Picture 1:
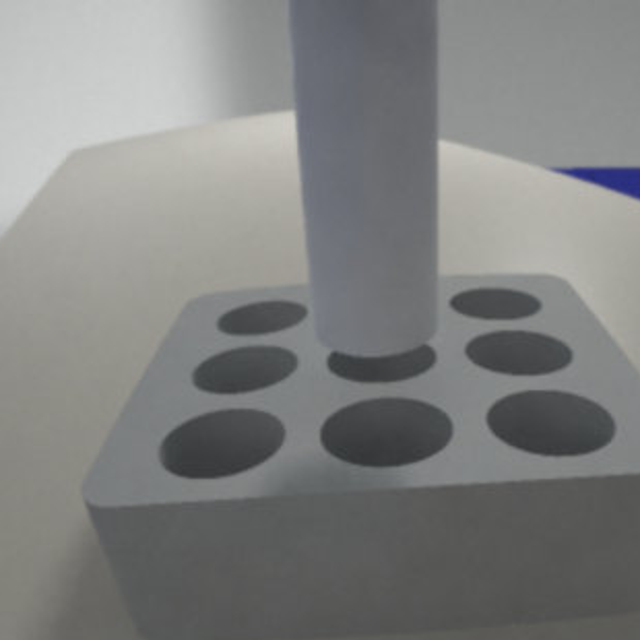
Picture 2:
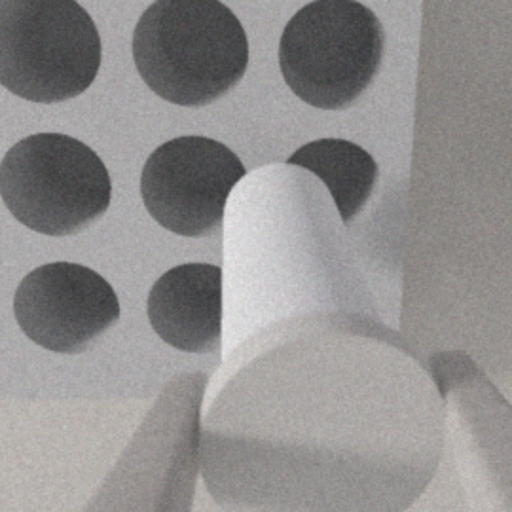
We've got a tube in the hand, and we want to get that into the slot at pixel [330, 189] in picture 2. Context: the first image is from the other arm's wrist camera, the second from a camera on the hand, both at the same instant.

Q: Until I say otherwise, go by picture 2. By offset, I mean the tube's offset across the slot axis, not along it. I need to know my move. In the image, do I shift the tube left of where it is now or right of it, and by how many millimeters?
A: Right of it, 14 mm
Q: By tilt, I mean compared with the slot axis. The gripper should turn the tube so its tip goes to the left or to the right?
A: So the tip goes to the right.
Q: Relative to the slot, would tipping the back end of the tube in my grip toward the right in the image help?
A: No
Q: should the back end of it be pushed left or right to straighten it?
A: left
